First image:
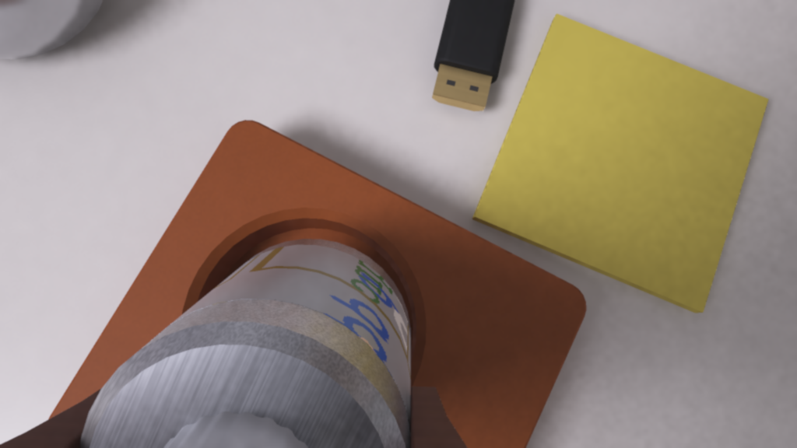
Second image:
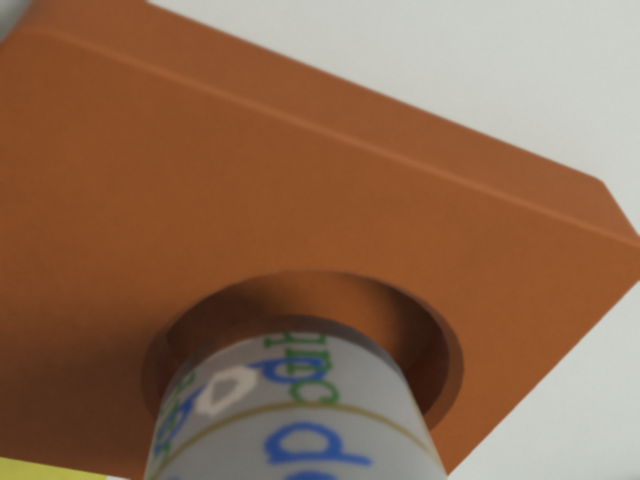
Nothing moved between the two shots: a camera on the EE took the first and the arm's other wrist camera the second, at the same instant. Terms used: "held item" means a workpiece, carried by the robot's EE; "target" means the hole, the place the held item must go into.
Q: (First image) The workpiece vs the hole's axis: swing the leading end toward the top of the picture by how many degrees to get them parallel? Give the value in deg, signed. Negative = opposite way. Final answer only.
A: -21
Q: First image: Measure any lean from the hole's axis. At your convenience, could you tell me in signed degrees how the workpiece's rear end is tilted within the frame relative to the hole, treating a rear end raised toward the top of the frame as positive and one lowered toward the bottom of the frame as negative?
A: -21°
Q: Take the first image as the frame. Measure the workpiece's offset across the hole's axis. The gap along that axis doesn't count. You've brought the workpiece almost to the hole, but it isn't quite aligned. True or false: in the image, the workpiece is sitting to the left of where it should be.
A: False
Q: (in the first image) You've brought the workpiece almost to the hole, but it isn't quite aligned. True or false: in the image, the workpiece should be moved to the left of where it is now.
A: True
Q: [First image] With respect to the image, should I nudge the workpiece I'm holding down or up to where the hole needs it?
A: up
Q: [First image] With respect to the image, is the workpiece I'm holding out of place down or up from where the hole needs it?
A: down
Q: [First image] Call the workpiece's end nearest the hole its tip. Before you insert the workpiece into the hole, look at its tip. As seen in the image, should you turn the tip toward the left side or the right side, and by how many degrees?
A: The left side, 4 degrees
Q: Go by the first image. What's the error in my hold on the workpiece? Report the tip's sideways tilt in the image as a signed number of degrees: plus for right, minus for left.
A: 4°
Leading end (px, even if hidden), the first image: (314, 331)
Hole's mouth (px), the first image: (304, 326)
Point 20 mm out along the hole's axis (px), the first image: (292, 323)
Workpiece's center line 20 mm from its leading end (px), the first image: (295, 370)
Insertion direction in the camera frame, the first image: [-0.04, 0.20, 0.98]
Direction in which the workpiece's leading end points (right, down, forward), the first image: [0.02, -0.16, 0.99]
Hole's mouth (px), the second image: (304, 388)
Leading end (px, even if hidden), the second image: (287, 424)
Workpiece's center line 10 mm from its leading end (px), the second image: (291, 463)
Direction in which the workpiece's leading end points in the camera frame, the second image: [-0.10, -0.31, 0.94]
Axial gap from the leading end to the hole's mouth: 7.5 mm
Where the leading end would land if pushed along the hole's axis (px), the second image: (286, 385)
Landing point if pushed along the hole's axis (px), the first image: (317, 332)
